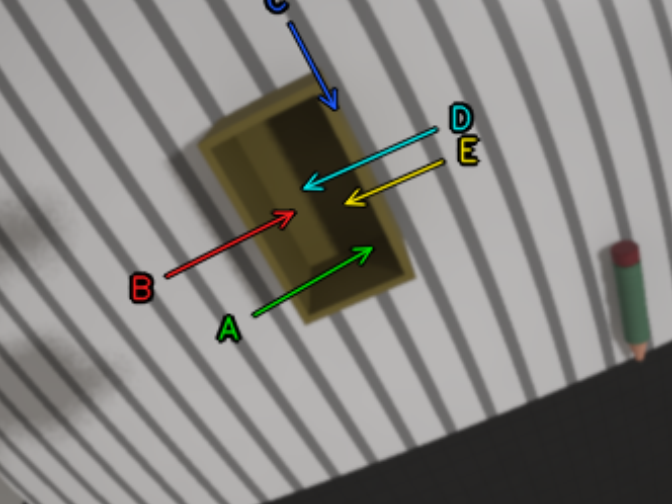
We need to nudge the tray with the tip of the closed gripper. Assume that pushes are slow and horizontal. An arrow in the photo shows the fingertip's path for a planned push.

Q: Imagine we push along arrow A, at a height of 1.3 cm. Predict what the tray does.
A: It slides, and turns counterclockwise by about 35° (seen from above).
